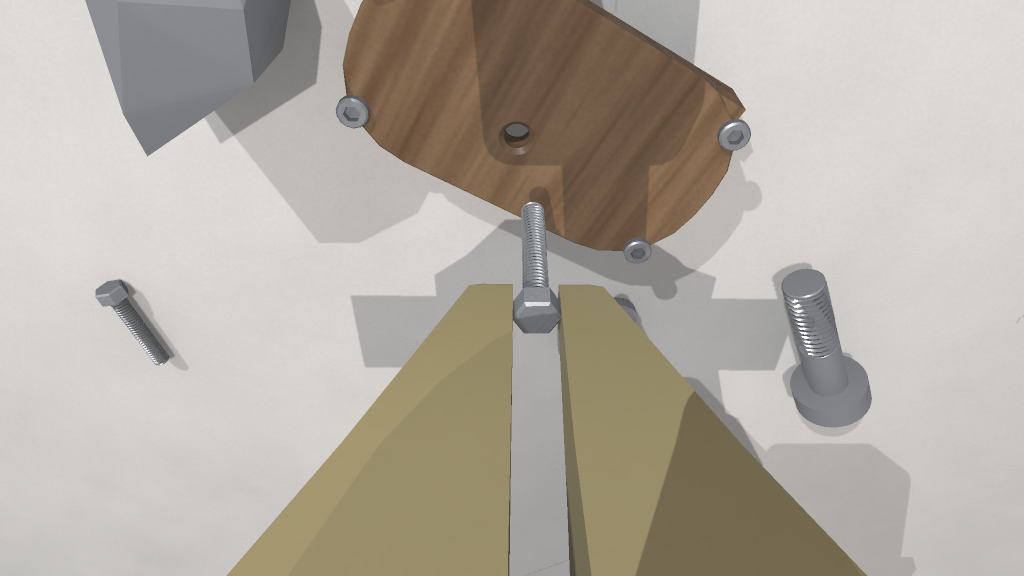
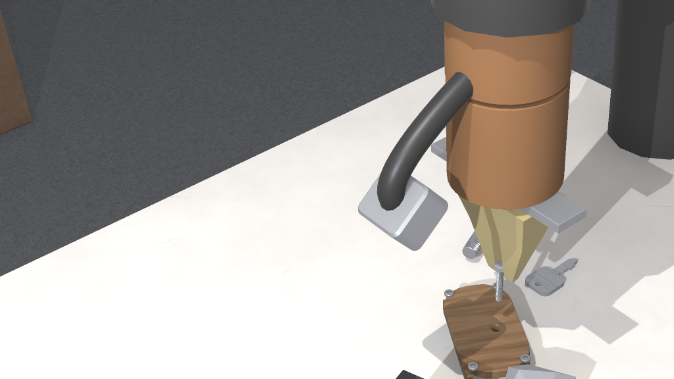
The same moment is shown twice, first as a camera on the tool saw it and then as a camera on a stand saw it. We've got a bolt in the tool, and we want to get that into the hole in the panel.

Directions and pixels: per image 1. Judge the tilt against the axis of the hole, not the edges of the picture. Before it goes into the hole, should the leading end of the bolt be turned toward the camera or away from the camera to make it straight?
away
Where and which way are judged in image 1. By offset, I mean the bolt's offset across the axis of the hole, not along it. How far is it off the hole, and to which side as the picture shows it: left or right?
3 mm to the right
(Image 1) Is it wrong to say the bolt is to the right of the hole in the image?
No
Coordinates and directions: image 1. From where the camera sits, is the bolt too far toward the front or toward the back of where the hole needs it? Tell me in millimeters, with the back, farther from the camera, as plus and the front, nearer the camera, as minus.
+5 mm
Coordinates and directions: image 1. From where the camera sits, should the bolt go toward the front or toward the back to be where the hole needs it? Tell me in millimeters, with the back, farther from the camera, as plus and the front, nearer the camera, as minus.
-5 mm
